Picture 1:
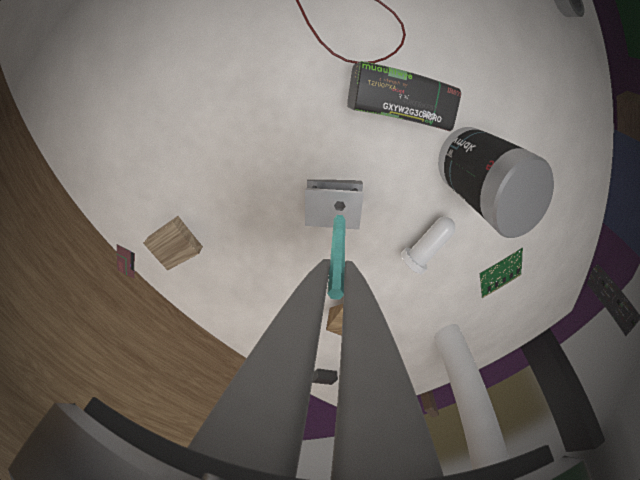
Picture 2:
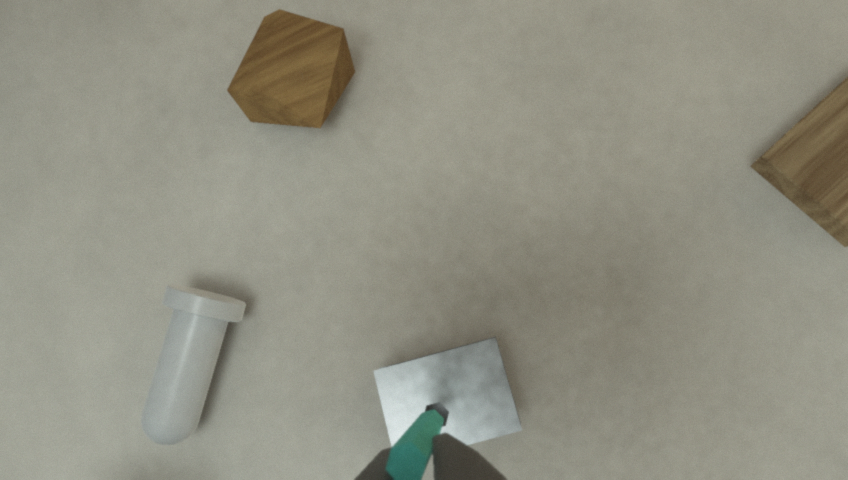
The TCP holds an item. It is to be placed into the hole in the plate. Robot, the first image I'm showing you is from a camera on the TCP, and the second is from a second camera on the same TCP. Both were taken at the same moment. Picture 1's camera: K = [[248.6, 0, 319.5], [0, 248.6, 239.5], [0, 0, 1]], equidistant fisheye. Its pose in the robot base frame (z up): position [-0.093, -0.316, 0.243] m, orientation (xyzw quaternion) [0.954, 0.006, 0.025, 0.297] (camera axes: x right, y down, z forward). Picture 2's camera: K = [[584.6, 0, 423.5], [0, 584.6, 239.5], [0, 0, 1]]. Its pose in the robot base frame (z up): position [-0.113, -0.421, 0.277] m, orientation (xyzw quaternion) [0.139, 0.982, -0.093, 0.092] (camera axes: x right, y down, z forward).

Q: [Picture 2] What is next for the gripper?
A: It's lined up and straight, so guide it straight in.
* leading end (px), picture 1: [339, 219]
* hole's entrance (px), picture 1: [339, 206]
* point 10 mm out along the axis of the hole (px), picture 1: [339, 211]
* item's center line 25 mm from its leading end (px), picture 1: [338, 238]
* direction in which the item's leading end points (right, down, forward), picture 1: [0.09, -0.56, 0.82]
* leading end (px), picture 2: [431, 422]
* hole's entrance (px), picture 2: [435, 415]
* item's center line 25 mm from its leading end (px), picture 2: [425, 432]
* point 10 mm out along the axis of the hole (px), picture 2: [434, 418]
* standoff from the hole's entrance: 21.2 mm
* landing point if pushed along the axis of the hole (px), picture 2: [435, 415]
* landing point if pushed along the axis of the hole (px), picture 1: [340, 206]

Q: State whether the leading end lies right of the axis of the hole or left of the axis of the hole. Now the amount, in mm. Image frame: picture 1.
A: 0.2 mm right

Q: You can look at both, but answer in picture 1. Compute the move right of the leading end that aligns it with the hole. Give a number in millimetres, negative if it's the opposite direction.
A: -0.2
